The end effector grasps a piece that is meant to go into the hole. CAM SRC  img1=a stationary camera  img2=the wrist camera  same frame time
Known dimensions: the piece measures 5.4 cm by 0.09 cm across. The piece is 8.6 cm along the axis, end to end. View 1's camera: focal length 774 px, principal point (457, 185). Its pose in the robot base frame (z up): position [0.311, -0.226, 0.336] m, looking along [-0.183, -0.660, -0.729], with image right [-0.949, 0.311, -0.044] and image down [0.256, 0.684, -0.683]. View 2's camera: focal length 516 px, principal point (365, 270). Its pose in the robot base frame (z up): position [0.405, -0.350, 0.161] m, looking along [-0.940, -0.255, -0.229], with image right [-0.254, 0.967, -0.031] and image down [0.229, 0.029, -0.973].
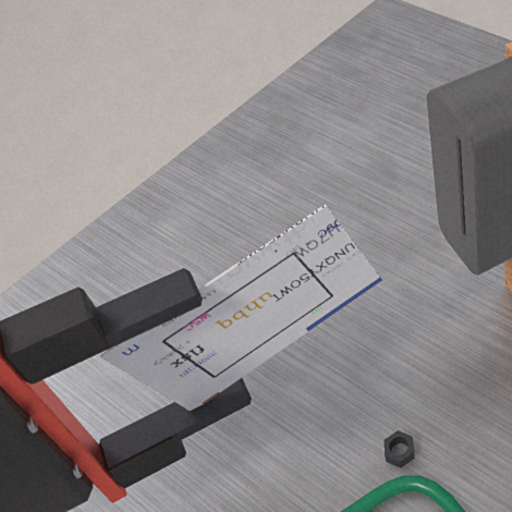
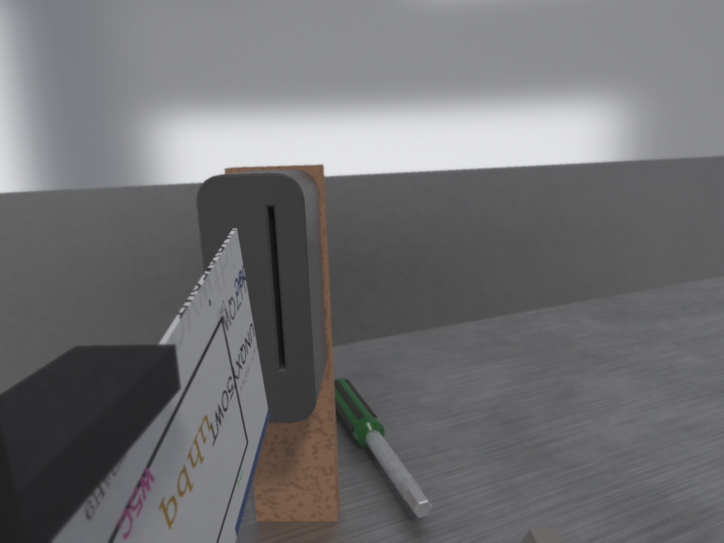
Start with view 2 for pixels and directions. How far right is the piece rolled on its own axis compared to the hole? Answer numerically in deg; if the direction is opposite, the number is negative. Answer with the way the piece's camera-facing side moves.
0
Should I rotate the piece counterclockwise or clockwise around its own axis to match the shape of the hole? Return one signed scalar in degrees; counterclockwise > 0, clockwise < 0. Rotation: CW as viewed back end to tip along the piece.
0
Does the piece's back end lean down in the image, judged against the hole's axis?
yes
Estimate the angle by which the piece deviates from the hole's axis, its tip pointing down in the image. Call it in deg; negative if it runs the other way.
-15
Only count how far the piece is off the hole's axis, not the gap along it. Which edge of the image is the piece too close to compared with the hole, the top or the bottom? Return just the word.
top
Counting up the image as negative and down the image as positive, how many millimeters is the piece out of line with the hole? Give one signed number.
-3.0 mm
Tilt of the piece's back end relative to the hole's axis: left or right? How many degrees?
0 deg
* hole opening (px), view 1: (461, 191)
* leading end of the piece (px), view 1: (356, 245)
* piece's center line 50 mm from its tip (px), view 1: (237, 325)
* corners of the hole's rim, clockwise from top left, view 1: (456, 138), (459, 141), (465, 237), (462, 234)
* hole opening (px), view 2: (276, 291)
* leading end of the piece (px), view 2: (253, 332)
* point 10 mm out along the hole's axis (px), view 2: (269, 300)
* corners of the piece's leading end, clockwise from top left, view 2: (234, 234), (238, 233), (269, 412), (265, 412)
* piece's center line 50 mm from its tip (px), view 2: (179, 522)
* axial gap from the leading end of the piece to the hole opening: 46.6 mm
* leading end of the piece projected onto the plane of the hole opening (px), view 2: (288, 282)
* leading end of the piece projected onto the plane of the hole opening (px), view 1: (466, 192)
